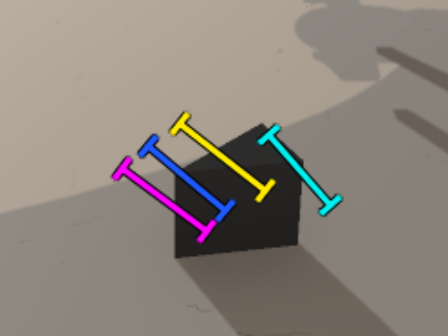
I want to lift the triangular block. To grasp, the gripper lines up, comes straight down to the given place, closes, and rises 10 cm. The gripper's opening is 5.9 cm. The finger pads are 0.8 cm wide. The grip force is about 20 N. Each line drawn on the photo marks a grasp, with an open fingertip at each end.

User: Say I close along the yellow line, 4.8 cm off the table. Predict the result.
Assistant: A finger catches its edge, and pushes it aside.
